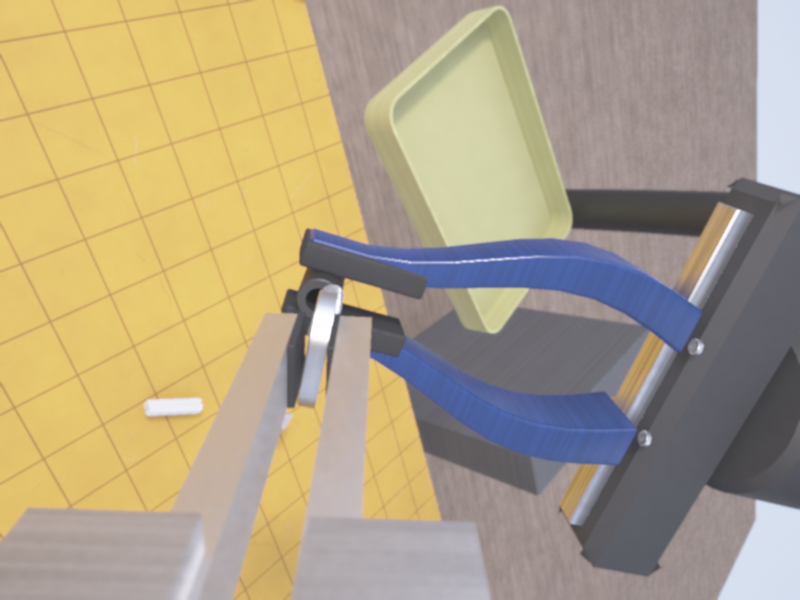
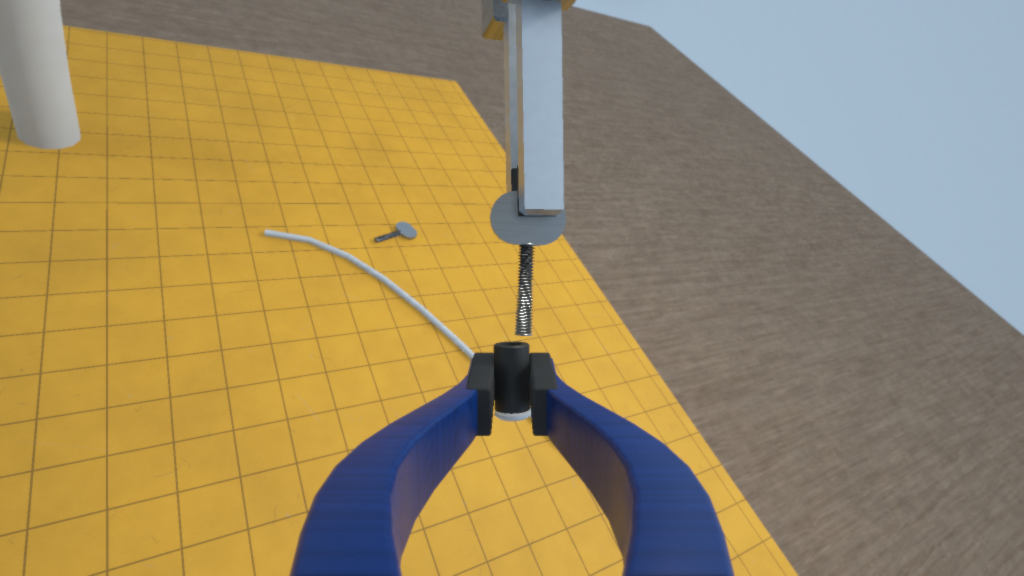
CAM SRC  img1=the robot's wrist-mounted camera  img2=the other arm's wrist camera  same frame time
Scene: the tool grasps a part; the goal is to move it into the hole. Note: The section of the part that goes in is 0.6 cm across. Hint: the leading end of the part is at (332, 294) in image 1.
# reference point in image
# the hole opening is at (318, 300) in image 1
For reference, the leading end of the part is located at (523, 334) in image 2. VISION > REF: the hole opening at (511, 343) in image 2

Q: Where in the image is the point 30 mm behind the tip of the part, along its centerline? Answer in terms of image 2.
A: (526, 242)
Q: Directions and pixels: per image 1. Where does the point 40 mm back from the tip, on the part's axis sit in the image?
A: (316, 354)
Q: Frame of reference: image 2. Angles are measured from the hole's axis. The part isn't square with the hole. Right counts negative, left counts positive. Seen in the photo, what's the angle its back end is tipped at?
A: -3°
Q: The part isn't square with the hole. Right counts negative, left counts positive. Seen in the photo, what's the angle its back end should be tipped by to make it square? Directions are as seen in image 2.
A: 3°
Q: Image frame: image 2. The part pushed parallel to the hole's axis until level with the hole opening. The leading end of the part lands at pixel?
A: (523, 345)
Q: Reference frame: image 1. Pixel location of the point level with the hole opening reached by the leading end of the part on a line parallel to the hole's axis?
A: (333, 290)
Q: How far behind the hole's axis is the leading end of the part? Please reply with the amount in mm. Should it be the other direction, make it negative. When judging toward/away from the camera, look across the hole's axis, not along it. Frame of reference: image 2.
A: -2.9
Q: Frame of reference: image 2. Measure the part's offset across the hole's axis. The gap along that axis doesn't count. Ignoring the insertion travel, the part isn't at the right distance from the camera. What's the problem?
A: It's too close to the camera.
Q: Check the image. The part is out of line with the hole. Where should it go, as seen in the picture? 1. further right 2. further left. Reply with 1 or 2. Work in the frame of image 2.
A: 2
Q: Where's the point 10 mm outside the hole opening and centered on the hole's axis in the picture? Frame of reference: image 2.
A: (511, 313)
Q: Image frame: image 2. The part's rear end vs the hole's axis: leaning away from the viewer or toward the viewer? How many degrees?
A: Away, 1°
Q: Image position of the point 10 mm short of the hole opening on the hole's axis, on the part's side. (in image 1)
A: (314, 314)
